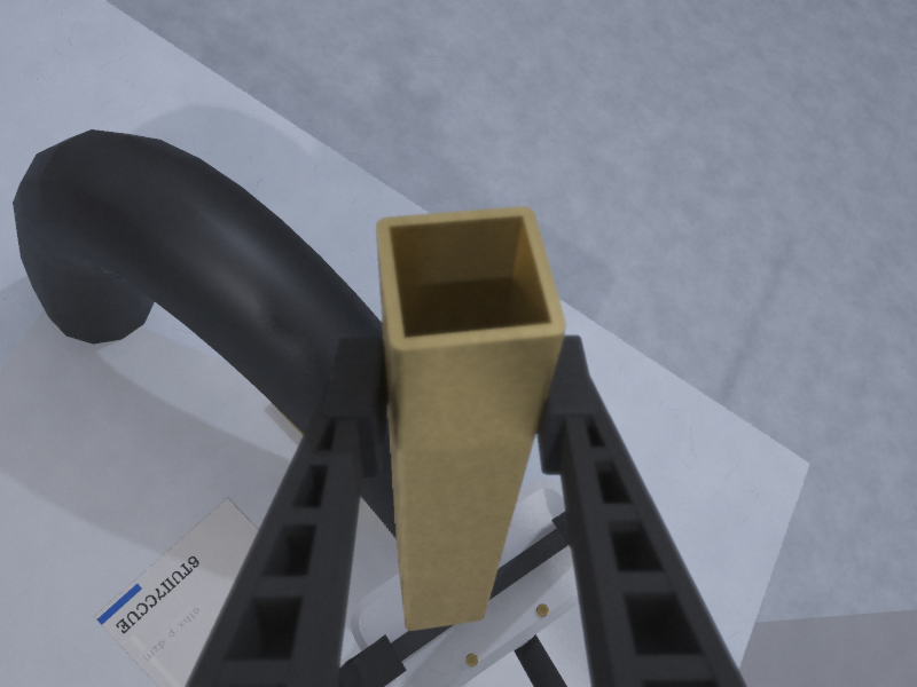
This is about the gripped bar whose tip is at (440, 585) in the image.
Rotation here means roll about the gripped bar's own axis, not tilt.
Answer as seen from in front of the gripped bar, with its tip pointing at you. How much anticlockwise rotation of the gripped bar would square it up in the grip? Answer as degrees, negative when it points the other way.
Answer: 8.2
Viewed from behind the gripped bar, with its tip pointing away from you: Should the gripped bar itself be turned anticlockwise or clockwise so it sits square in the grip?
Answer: Clockwise
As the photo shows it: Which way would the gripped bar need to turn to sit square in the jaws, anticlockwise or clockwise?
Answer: Clockwise
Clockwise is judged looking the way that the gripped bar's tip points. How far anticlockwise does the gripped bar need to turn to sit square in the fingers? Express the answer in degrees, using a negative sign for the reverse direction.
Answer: -8.2
